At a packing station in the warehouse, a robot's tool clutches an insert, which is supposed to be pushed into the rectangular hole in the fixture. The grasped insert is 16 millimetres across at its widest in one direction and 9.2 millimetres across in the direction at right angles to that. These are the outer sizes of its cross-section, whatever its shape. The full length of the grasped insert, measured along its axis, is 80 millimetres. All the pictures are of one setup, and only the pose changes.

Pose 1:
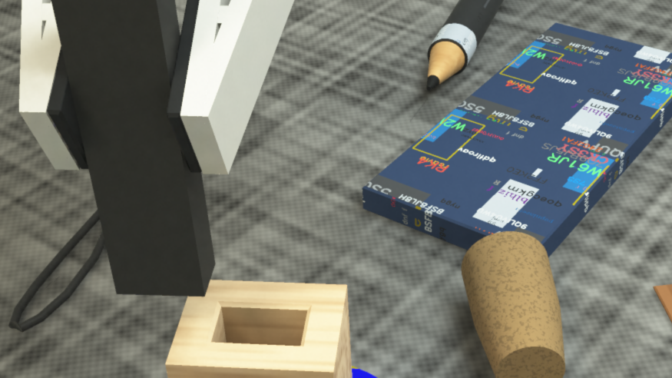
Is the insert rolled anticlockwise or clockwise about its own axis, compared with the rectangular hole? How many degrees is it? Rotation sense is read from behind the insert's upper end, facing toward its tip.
0°
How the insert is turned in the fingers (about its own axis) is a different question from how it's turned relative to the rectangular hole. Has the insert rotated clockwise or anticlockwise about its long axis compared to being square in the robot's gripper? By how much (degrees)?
0°
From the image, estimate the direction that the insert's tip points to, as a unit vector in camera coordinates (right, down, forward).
[0.06, 0.82, 0.56]
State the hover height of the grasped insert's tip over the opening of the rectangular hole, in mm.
11

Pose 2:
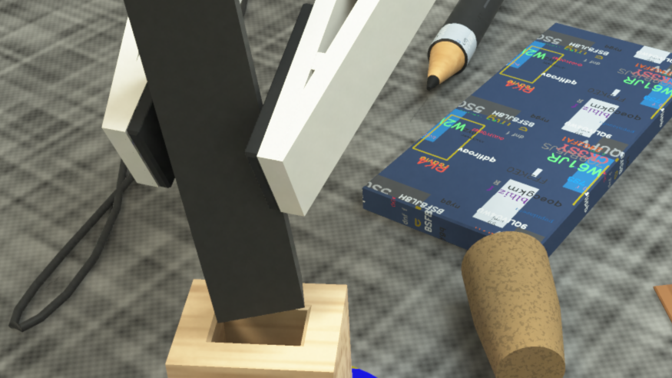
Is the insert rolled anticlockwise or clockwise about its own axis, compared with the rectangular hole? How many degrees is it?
11° anticlockwise
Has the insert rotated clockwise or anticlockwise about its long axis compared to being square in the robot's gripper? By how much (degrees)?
25° anticlockwise
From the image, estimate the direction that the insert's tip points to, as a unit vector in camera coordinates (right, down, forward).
[0.16, 0.81, 0.56]
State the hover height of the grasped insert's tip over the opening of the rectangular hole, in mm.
4

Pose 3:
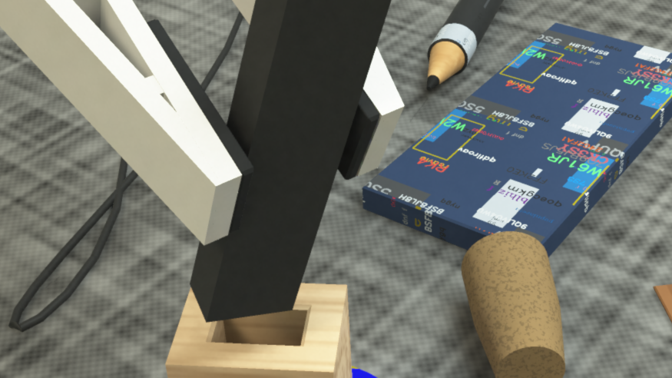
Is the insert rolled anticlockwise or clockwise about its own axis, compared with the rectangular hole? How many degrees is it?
30° anticlockwise
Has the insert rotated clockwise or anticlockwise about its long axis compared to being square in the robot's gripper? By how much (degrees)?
11° clockwise
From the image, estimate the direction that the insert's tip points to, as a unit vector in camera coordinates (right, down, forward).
[-0.24, 0.76, 0.61]
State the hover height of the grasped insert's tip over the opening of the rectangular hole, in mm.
11

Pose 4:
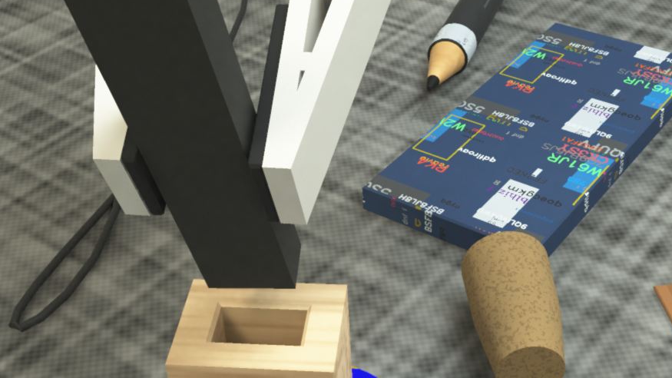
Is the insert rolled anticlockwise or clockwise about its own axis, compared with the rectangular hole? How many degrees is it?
1° clockwise
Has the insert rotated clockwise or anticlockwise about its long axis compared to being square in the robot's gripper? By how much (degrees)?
2° anticlockwise
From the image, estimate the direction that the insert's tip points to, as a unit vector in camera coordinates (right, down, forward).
[0.16, 0.57, 0.80]
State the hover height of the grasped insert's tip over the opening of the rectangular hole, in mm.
11

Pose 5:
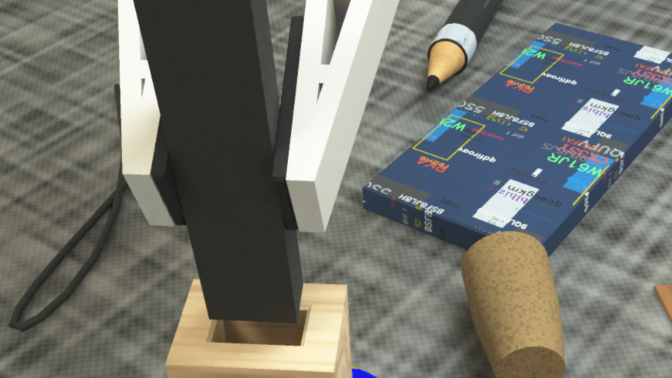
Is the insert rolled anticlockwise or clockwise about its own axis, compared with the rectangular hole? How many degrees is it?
0°
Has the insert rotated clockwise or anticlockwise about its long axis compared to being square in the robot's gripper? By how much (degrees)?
0°
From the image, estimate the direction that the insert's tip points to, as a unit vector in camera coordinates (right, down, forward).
[0.06, 0.69, 0.72]
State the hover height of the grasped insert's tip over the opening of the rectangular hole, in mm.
5

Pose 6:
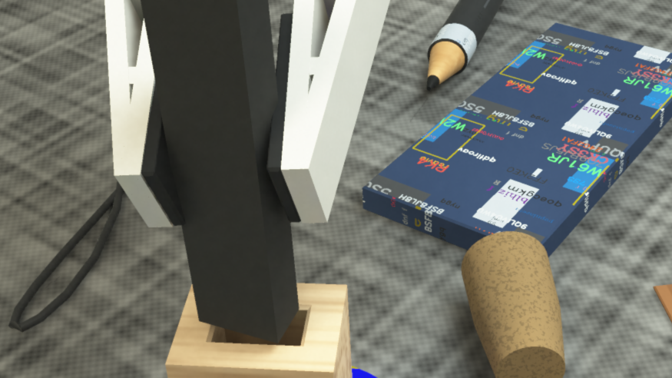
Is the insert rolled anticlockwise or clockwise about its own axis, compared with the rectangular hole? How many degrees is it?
17° clockwise
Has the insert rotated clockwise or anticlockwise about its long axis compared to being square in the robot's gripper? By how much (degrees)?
17° clockwise
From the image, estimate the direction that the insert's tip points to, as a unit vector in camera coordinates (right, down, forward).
[0.05, 0.78, 0.62]
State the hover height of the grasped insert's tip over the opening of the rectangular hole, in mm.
2

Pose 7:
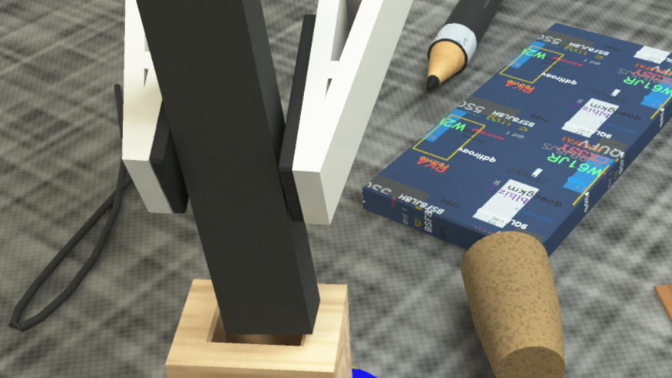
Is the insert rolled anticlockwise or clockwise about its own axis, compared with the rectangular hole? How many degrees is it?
2° clockwise
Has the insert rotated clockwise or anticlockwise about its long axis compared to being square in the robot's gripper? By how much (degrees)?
0°
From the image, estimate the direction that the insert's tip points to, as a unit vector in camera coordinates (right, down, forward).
[0.14, 0.81, 0.56]
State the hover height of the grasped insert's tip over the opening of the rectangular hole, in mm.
2

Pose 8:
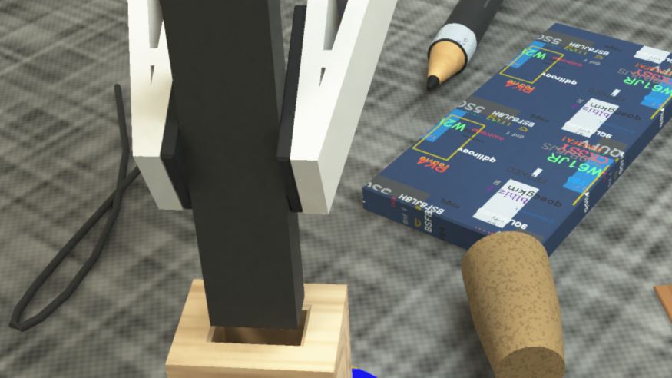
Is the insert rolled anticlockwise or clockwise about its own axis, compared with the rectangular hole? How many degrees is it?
0°
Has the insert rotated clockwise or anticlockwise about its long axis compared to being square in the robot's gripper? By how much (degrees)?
0°
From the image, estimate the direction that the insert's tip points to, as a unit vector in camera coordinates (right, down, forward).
[0.05, 0.81, 0.58]
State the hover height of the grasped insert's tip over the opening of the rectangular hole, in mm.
3
